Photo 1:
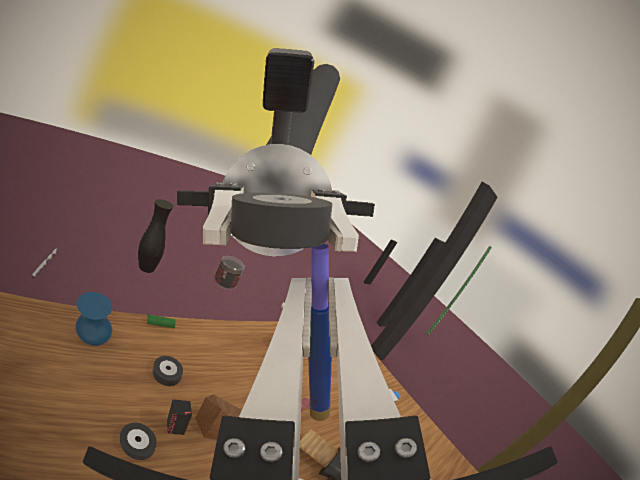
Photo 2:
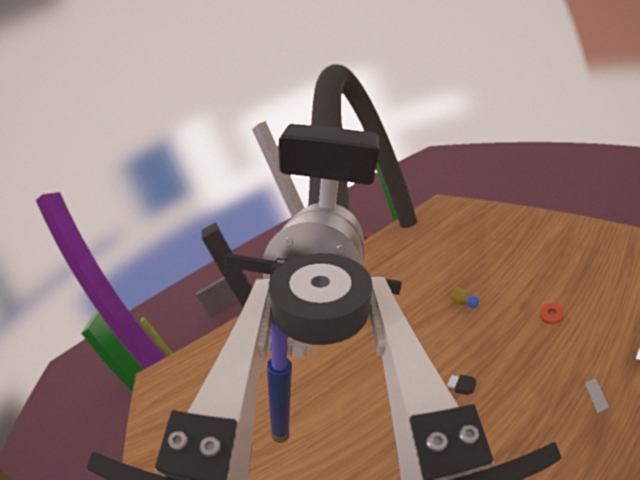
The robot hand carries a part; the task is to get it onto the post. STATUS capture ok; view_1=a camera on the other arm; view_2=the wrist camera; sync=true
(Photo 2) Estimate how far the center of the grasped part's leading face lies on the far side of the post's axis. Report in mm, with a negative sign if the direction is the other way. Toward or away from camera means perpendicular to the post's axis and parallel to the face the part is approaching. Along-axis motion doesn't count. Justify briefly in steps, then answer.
Photo 2: leading end at (320, 309), post at (279, 320)
Photo 1: leading end at (279, 234), post at (320, 246)
Let g be the gap along the axis, d the offset away from photo 2's camera, and s the offset to the right in photo 2
s ≈ 15.0 mm
In photo 2 it looks 4.4 mm out along the axis: 0.73 g + 0.68 d - 0.06 s = 4.4
In photo 1 it looks 4.2 mm out along the axis: 0.93 g - 0.36 d - 0.06 s = 4.2
Solving: g = 6.0 mm, d = 1.3 mm
Answer: 1.3
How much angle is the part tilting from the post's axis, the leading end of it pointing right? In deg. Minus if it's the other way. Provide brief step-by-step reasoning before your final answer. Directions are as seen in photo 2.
Leading end at (320, 309)
10 mm back along its center line: (320, 288)
If it were straight, that would be at (323, 287)
The difference has a component of 3.2 px left
At about 2.88 px/mm, that's 3.2 / 2.88 = 1.1 mm
Its tail end leans asin(1.1 / 10) = 6° that way, so its leading end points right
Answer: 6
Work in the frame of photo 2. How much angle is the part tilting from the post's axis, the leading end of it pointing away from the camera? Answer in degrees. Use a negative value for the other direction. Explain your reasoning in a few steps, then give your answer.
If it were straight, the part would be seen about 50° from end-on
It's seen about 46° from end-on
Its tail end leans 50 - 46 = 4° closer to the camera, so its leading end points farther from the camera
Answer: 4
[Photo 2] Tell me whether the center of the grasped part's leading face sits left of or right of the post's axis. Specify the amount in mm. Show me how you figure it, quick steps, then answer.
Leading end at (320, 309), post at (279, 320)
Gap along the axis ≈ 5.9 mm
Pushed straight on, it lands at (319, 320)
Its miss has a component of 39.7 px right
Scale that way ≈ 2.66 px/mm
Offset = 39.7 / 2.66 = 14.9 mm
Answer: Right, 14.9 mm
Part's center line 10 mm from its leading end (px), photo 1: (281, 207)
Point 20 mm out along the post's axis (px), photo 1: (320, 194)
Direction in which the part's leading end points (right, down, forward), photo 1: [-0.10, 0.96, 0.26]
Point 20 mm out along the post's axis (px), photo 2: (280, 276)
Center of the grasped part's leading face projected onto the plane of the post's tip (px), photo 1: (280, 249)
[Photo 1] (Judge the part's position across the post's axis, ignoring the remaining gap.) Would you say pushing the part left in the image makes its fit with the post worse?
Yes
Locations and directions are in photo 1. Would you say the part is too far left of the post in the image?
Yes
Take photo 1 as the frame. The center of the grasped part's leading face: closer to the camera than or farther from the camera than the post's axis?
Closer
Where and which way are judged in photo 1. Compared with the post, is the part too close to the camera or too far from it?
Too close
